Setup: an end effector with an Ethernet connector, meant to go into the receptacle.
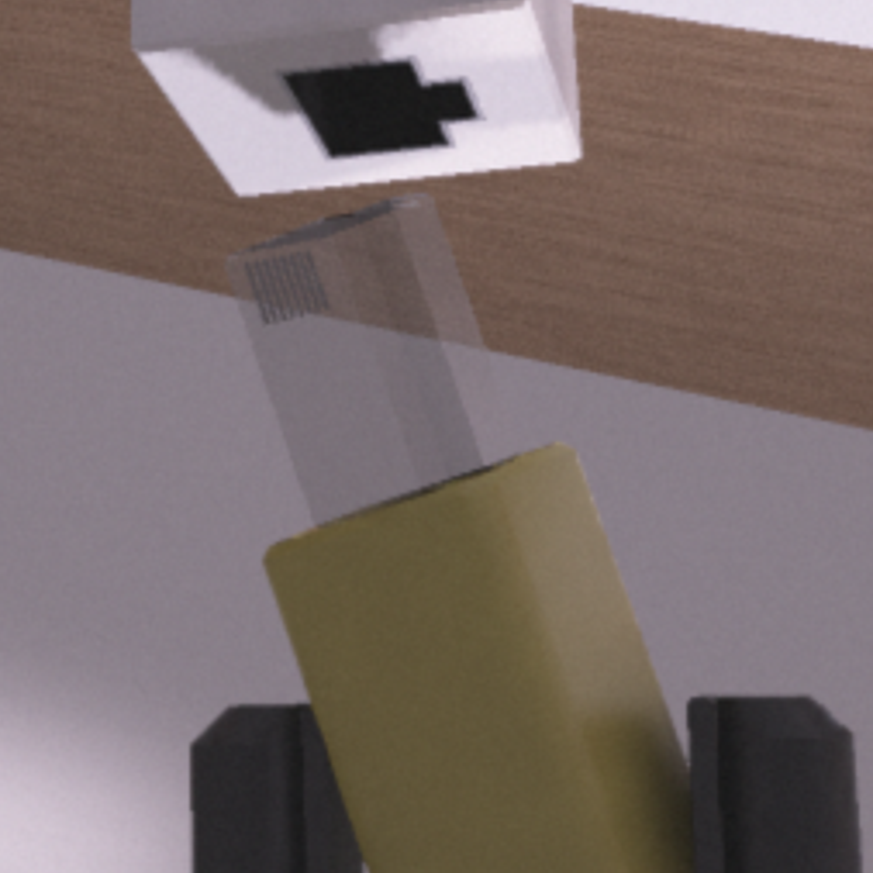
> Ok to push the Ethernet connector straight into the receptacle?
Not yet. Tilt the Ethernet connector's tail end 18 deg left and 16 deg to the near side, pivoting on its tip. Twist it 19 deg clockwise, as seen from its tail end. Move the Ethernet connector 2.6 mm right and 0.5 mm to the far side. Then slide it straight in.
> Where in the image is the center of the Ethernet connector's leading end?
(324, 228)
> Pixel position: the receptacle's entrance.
(368, 110)
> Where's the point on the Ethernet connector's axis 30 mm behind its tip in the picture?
(512, 764)
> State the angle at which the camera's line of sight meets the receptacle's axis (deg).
66 deg
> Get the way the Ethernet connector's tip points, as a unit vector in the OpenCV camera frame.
[-0.33, -0.94, 0.11]
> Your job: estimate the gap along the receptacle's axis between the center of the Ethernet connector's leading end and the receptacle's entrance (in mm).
7.1 mm
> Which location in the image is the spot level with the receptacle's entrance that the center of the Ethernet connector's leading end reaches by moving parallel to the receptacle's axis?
(321, 107)
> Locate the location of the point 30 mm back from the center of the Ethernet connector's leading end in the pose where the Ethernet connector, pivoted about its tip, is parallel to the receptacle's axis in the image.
(336, 795)
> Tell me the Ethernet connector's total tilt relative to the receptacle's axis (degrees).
24 deg
